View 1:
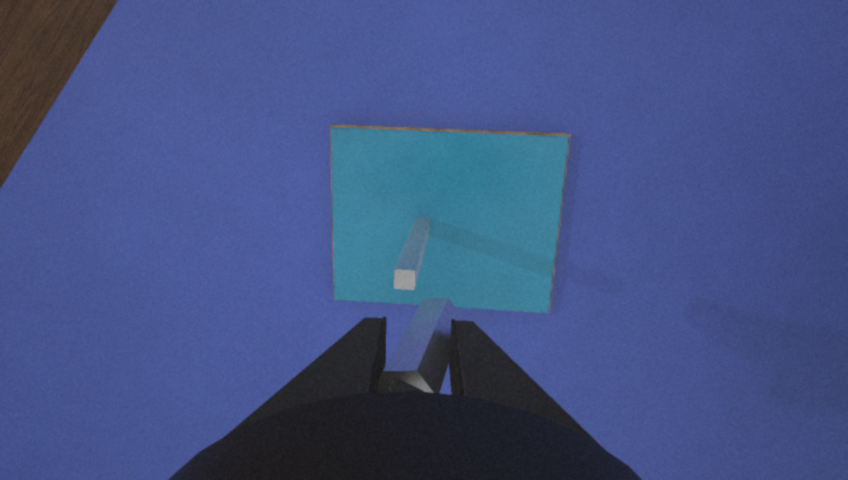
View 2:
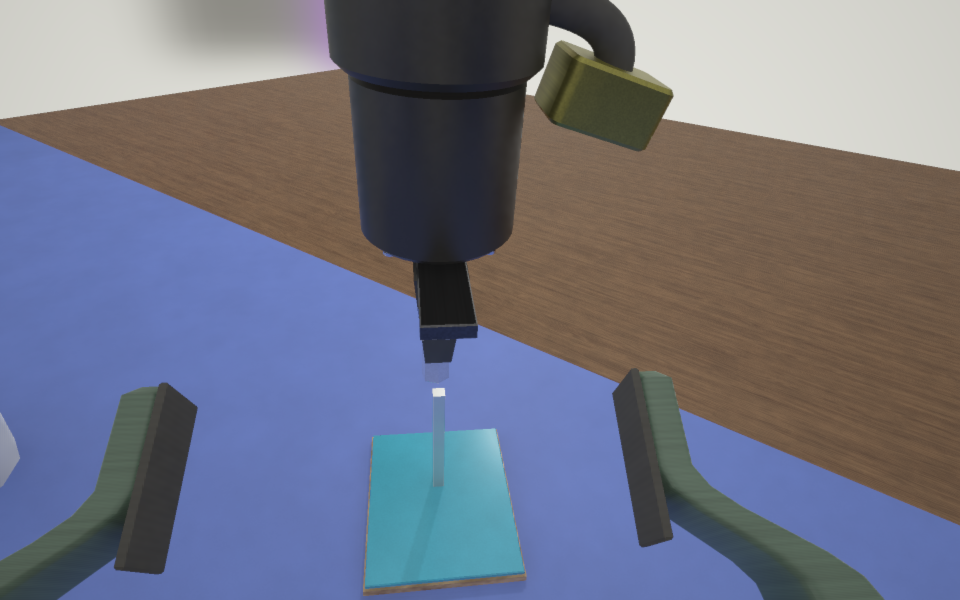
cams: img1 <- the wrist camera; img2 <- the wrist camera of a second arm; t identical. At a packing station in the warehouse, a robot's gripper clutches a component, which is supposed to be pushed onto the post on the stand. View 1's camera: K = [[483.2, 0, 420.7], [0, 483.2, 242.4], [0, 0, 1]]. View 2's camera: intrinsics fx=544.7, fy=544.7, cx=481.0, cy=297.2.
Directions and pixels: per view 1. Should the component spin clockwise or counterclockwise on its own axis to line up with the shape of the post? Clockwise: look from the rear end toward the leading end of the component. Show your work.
Across its leading end, its midline runs from [418, 308] to [458, 327]
Matched to the post, that would run from [417, 315] to [460, 320]
So it's rolled about 20° clockwise
Answer: Counterclockwise
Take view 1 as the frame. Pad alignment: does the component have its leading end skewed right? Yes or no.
Yes
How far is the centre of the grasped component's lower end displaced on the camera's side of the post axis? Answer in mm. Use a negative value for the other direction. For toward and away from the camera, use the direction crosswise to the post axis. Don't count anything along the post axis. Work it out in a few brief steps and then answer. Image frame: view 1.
View 1: leading end at [438, 318], post at [404, 279]
View 2: leading end at [435, 376], post at [438, 392]
Let g be the gap along the axis, d the offset away from view 1's camera, and s the offset to the right in view 1
s ≈ 11.7 mm
In view 1 it looks 6.9 mm out along the axis: 0.37 g + 0.92 d - 0.1 s = 6.9
In view 2 it looks 7.5 mm out along the axis: 0.75 g + 0.07 d - 0.66 s = 7.5
Solving: g = 20.2 mm, d = 0.6 mm
Answer: -0.6
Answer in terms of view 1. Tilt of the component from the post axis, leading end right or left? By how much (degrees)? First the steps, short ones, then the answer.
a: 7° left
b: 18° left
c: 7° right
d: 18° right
Leading end at [438, 318]
30 mm back along its center line: [412, 378]
If it were straight, that would be at [431, 380]
The difference has a component of 19.1 px left
At about 4.86 px/mm, that's 19.1 / 4.86 = 3.9 mm
Its rear end leans asin(3.9 / 30) = 7° that way, so its leading end points right
Answer: c
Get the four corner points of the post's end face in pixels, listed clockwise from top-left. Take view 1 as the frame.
[394, 269], [415, 270], [414, 290], [394, 288]
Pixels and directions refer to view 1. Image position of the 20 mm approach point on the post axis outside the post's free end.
[395, 306]
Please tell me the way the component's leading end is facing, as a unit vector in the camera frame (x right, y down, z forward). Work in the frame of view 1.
[0.21, -0.27, 0.94]
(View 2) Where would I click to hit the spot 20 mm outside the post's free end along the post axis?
[439, 361]
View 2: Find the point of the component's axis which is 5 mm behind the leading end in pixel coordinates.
[435, 367]
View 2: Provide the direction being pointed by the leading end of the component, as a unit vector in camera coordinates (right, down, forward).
[-0.03, 0.91, 0.41]
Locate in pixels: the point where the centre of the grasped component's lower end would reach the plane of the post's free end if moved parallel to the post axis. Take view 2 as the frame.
[435, 407]
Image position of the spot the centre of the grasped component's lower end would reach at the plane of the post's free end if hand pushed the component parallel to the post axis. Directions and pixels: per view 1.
[441, 289]
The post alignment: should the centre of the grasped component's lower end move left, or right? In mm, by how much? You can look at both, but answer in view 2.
Right, 1.7 mm
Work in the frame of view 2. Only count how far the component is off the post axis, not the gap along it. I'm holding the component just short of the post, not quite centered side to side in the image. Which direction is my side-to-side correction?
Rightward.
